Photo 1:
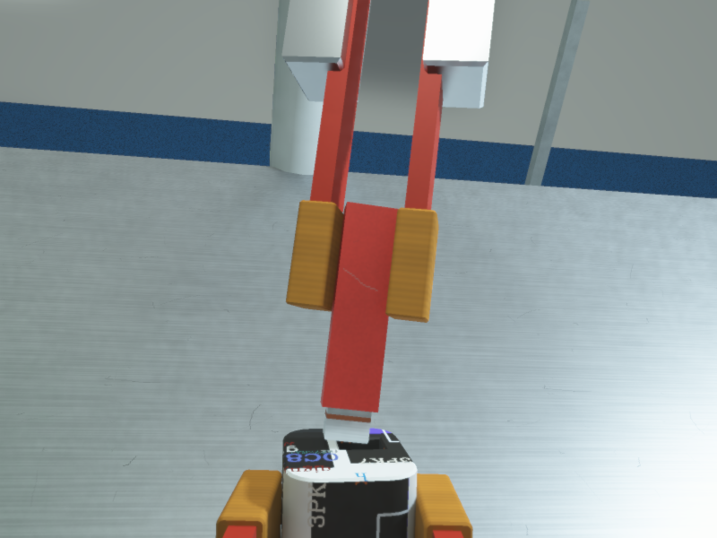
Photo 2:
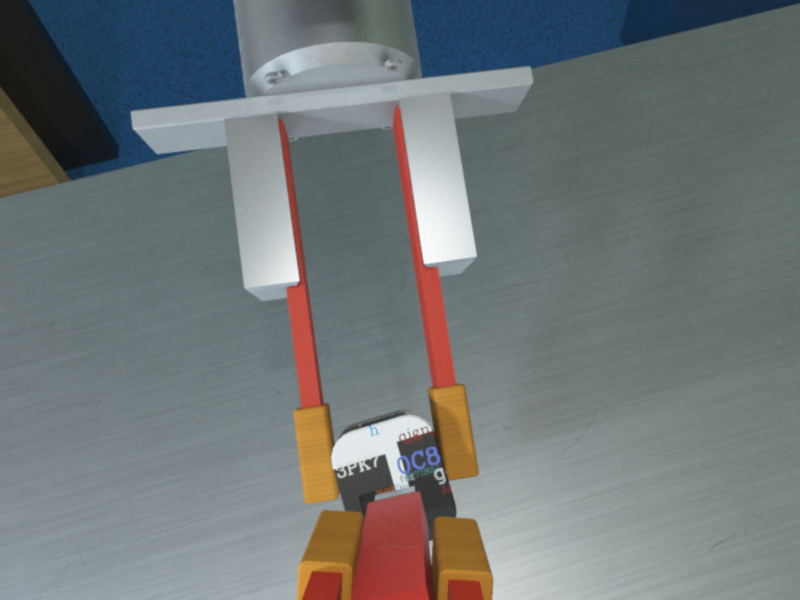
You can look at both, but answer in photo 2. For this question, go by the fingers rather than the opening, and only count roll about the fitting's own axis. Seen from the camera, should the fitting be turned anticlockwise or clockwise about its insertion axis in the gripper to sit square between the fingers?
Clockwise
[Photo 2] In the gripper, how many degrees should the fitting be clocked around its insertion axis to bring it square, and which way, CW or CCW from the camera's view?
16° CW
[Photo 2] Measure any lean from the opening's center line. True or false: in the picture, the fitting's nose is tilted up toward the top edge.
True
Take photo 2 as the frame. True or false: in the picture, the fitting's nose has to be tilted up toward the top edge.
False
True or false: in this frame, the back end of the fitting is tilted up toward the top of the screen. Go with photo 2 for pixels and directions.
False
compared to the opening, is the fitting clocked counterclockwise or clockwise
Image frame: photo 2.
clockwise
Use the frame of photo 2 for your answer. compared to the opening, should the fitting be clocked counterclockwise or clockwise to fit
counterclockwise
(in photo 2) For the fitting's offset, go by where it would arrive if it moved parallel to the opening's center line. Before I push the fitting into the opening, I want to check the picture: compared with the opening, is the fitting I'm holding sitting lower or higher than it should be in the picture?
higher
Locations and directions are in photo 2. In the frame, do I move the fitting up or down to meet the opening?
down
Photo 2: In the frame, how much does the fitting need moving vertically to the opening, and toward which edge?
1 mm, toward the bottom edge
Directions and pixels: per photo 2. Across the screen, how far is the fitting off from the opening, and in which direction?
4 mm to the right
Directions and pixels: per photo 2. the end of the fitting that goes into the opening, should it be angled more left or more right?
left
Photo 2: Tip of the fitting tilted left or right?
Right
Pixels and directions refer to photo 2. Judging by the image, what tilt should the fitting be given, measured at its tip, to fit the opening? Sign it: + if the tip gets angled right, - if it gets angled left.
-4°
